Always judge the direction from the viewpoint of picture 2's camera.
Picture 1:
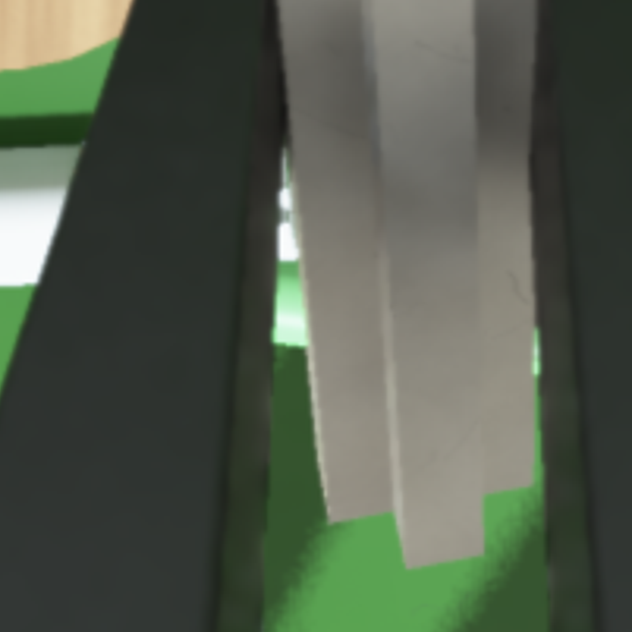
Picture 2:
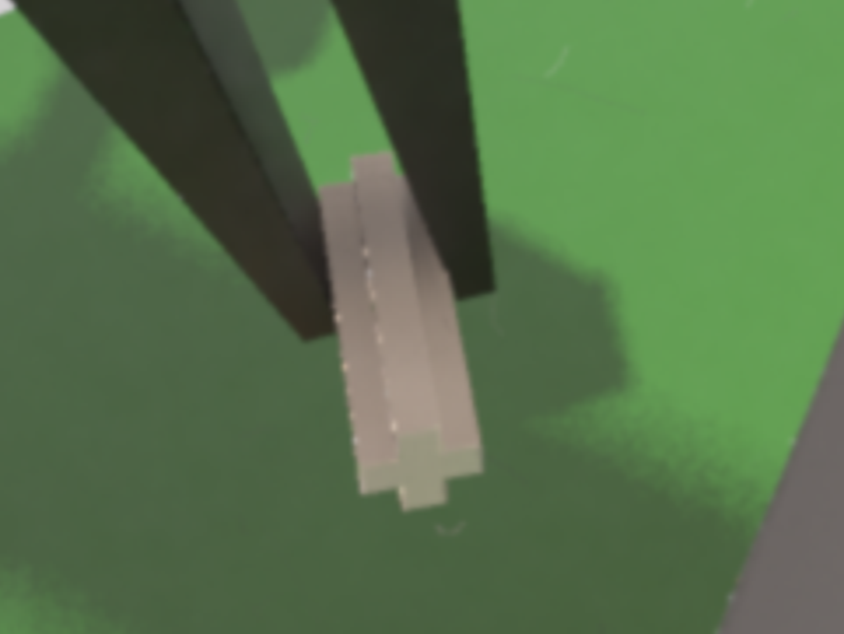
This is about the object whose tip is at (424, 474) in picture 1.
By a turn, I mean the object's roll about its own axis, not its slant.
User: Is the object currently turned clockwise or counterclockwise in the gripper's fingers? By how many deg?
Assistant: 11° clockwise
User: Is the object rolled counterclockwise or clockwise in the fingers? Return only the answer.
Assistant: Clockwise
